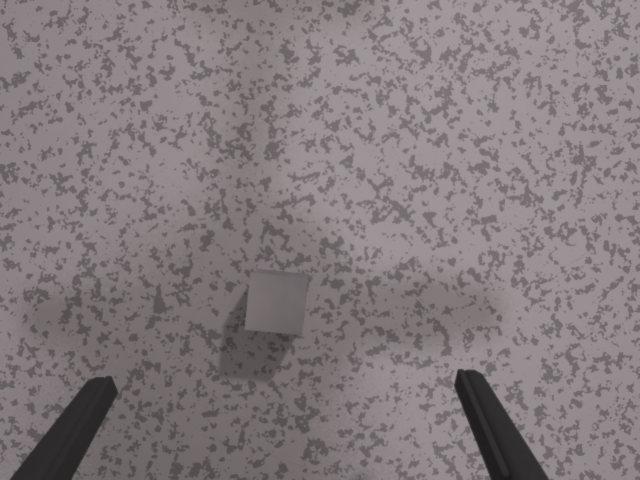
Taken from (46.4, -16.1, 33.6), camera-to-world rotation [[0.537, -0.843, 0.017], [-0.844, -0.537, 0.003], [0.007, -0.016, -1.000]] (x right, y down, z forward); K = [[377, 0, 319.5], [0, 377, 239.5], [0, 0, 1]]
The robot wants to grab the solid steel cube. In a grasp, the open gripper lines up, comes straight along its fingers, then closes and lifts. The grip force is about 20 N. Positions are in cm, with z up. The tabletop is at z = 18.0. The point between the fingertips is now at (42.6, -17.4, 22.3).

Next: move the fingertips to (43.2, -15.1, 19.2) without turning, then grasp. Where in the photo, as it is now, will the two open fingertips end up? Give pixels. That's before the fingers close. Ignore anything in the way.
(116, 305) and (382, 300)

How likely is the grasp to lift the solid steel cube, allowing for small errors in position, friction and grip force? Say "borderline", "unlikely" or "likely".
likely
